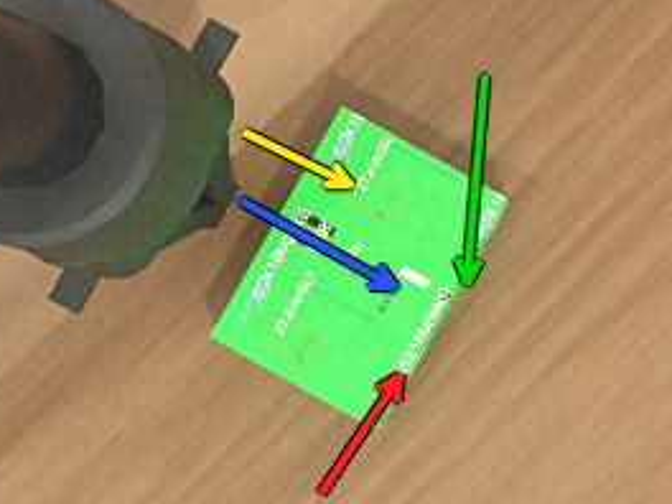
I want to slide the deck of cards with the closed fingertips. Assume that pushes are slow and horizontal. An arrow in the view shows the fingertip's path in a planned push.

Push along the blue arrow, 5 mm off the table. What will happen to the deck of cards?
It slides along with almost no turn.
